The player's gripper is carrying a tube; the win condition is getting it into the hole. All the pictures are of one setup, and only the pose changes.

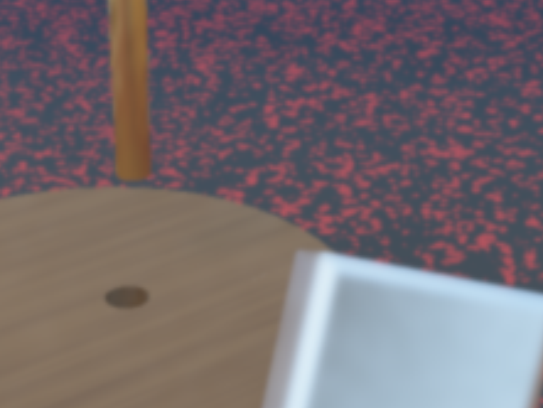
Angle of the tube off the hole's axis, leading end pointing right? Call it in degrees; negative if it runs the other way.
-1
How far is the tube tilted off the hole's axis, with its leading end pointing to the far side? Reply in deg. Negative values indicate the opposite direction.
0
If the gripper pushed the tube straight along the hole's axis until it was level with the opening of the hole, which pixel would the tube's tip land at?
(138, 272)

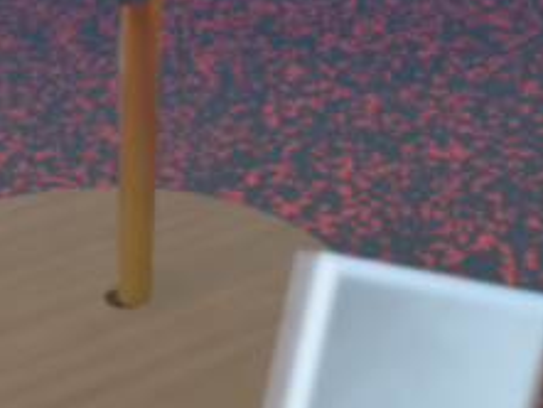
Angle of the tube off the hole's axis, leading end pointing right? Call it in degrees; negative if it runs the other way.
-3
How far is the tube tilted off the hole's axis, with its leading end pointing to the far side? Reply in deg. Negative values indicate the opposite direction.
5
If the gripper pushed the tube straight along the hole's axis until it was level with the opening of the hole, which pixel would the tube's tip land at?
(134, 299)

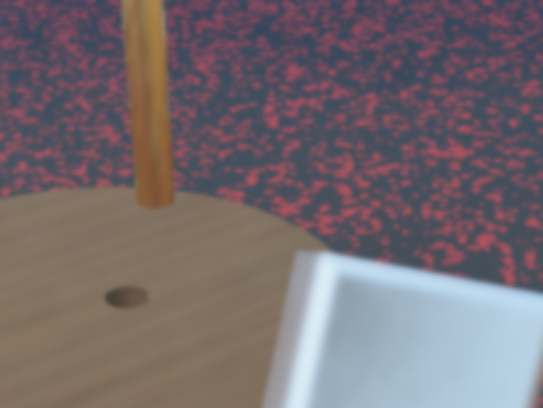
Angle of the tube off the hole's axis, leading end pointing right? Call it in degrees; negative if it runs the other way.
2
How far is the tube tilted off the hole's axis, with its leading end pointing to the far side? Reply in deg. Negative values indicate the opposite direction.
-3
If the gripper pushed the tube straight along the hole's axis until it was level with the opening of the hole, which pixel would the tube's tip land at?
(160, 321)

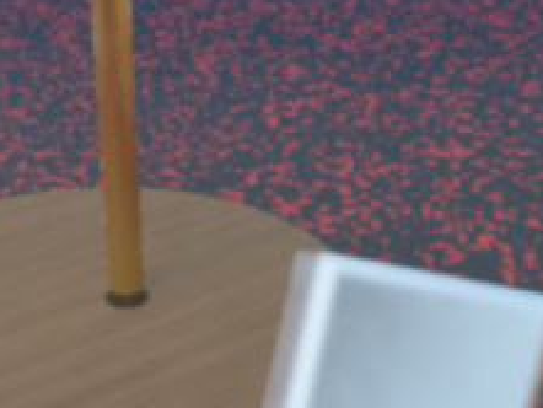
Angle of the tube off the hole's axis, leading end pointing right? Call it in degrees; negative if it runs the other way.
0
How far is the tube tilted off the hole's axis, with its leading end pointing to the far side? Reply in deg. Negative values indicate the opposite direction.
0
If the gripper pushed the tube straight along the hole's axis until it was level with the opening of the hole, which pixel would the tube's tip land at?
(127, 297)

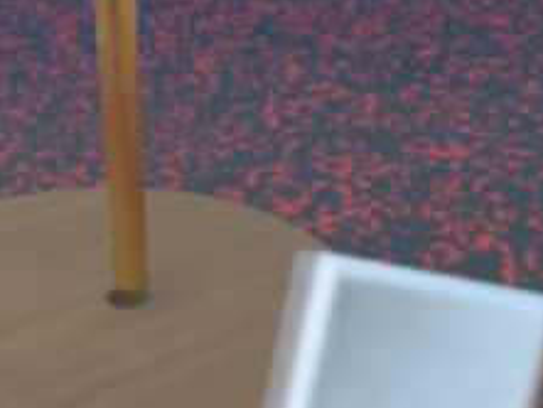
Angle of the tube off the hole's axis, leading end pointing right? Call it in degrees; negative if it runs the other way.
0
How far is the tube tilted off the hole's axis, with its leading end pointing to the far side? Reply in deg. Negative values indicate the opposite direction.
0
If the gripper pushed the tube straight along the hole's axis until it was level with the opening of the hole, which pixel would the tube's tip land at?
(132, 301)

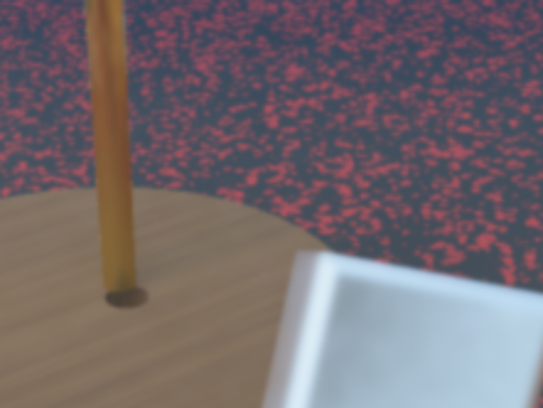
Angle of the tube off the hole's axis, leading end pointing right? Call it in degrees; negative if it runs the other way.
0
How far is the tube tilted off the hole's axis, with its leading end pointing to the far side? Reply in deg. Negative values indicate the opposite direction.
0
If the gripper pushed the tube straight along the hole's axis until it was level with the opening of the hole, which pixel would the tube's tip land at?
(119, 283)

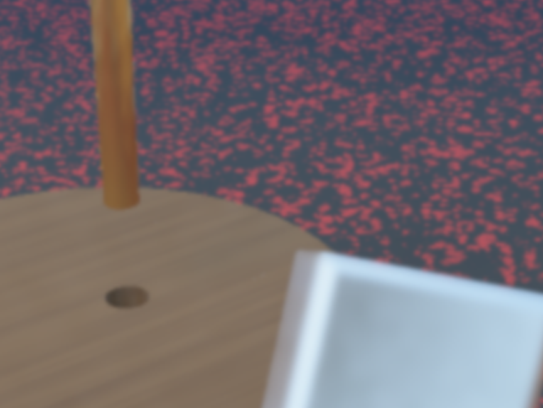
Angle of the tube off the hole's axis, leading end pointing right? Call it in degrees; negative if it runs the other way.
0
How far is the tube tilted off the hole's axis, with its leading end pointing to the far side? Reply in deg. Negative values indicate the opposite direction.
0
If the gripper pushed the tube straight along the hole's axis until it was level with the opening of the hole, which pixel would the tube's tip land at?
(127, 297)

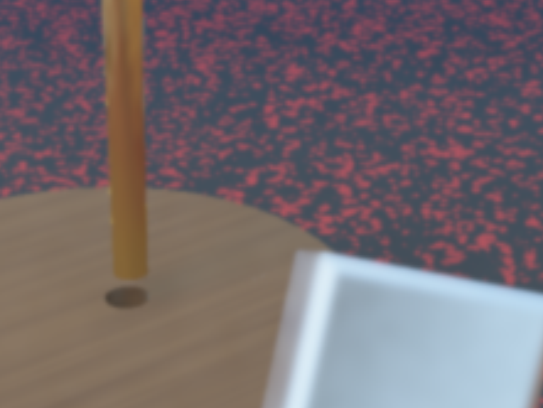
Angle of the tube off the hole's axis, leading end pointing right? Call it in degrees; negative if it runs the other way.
-1
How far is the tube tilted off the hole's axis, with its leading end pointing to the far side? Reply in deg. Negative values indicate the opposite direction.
0
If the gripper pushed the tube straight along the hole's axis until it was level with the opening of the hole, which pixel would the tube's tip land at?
(132, 301)
